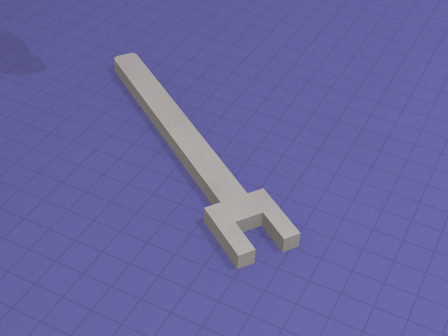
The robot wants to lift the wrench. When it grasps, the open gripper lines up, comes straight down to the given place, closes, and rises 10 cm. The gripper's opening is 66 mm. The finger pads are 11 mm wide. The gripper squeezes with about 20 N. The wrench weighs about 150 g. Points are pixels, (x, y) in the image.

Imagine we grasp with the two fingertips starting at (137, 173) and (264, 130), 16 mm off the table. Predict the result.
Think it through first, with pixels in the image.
Way in: clear.
Between the pads: nothing. They close 8 mm short of it.
Answer: The fingers miss it, and close on air.
